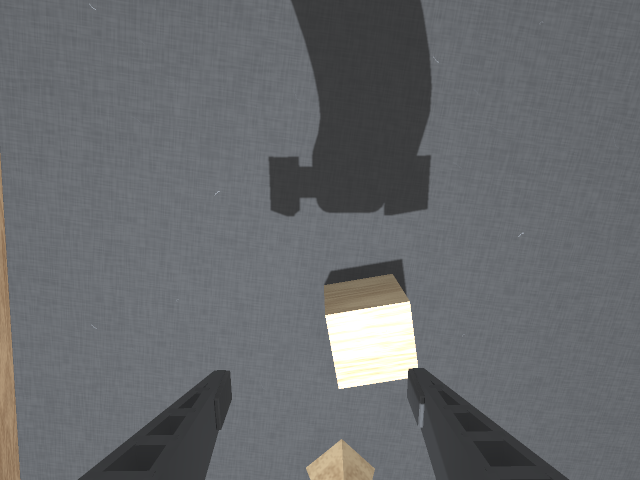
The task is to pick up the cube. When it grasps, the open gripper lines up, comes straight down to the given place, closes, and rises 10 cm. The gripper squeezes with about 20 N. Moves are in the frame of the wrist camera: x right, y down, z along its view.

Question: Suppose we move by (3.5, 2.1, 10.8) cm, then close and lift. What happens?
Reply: The fingers miss it, and close on air.

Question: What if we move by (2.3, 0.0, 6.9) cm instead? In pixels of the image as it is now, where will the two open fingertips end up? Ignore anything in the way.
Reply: (305, 333) and (419, 332)

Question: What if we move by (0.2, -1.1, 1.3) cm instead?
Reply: (243, 342) and (403, 340)

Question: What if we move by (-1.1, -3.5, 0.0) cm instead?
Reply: (200, 285) and (376, 283)
